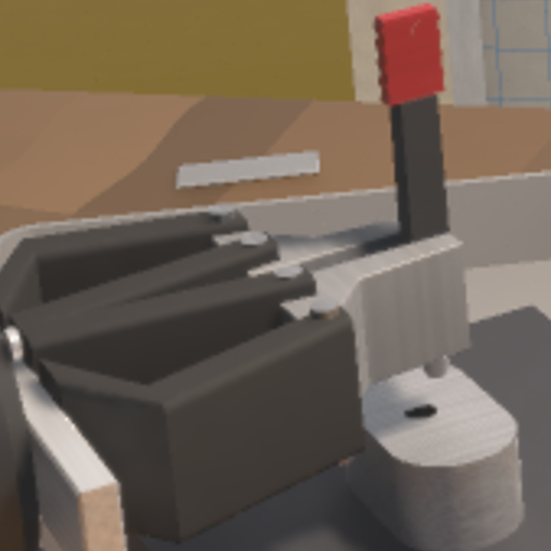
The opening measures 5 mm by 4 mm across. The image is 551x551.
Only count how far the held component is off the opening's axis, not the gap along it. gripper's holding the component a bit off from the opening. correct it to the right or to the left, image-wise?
to the left

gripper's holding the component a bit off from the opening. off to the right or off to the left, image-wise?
to the right
